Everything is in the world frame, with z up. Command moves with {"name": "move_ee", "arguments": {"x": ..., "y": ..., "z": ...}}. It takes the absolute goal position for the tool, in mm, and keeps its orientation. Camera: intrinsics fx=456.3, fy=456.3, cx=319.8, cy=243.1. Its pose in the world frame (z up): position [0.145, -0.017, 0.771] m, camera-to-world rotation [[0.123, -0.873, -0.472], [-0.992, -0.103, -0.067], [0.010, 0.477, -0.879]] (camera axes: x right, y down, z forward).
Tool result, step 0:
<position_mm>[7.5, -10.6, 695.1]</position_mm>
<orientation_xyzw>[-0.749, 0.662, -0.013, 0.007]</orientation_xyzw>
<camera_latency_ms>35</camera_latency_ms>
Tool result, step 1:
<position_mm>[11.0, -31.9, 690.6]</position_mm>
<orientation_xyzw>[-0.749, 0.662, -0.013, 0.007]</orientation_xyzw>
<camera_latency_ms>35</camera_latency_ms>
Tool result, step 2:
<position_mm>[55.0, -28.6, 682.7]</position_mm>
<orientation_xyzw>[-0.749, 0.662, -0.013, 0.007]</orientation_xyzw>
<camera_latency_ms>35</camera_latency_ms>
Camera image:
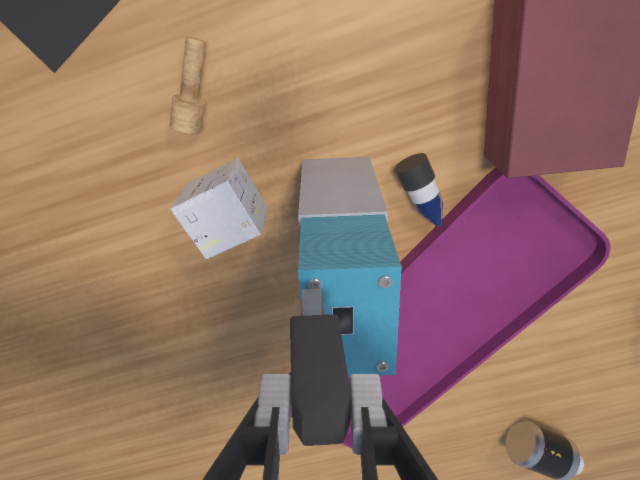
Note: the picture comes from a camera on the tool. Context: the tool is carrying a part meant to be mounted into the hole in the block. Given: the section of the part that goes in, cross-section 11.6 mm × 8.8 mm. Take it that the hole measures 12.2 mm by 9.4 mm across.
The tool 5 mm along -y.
{"name": "move_ee", "arguments": {"x": 55.0, "y": -33.6, "z": 682.7}}
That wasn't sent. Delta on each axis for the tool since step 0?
[47.5, -18.0, -12.4]
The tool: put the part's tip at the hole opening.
{"name": "move_ee", "arguments": {"x": 42.0, "y": -41.7, "z": 674.1}}
